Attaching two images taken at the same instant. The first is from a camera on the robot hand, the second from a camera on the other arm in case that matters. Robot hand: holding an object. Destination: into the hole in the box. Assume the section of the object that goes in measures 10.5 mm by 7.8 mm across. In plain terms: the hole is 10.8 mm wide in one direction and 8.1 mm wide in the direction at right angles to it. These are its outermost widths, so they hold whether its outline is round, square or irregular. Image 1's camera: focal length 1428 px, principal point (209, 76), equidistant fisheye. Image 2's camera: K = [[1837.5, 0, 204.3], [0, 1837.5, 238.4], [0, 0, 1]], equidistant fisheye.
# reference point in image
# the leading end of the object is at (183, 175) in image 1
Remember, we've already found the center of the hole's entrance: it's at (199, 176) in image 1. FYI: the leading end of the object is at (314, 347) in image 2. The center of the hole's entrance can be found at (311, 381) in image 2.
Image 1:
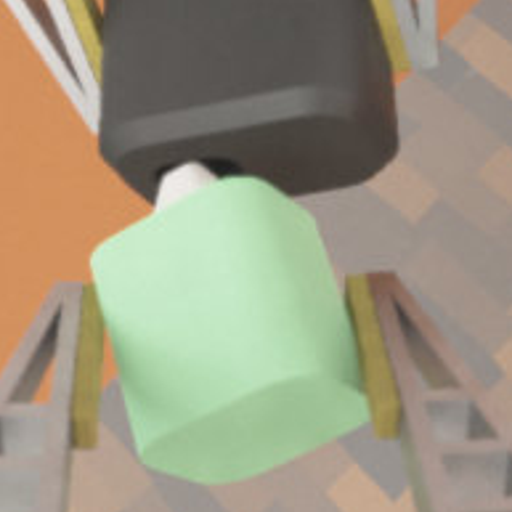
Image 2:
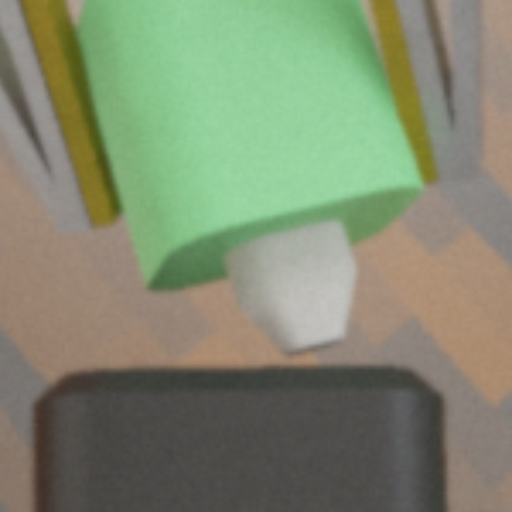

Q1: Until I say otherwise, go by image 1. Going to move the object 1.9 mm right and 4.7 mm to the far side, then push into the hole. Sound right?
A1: No. Swing the object's back end 14.3° left and 5.6° to the far side, pivoting on its tip. Roll it 10.0° clockwise, as seen from its back end. Then make that move, and guide it straight in.
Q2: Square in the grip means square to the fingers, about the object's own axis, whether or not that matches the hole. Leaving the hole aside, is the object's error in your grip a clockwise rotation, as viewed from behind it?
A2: No
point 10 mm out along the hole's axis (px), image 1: (199, 249)
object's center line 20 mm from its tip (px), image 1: (226, 319)
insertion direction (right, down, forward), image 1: [0.00, -0.86, 0.52]
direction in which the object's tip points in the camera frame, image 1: [-0.25, -0.78, 0.58]
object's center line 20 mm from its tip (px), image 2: (249, 133)
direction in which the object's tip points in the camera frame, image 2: [0.28, 0.94, -0.21]
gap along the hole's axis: 2.3 mm
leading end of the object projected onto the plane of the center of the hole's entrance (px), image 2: (315, 373)
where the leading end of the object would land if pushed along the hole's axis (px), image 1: (183, 159)
